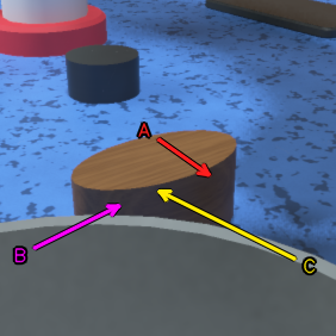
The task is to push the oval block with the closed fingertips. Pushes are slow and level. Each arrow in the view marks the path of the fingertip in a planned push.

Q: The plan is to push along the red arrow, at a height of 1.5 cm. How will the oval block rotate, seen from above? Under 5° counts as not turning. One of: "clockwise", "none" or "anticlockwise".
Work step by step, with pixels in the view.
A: The push goes from (158, 139) to (208, 174).
In the view, it goes mostly right.
The center of mass is at (158, 194).
The push's line passes above the center of mass.
Pushing right, above the center of mass, turns it clockwise.
Answer: clockwise
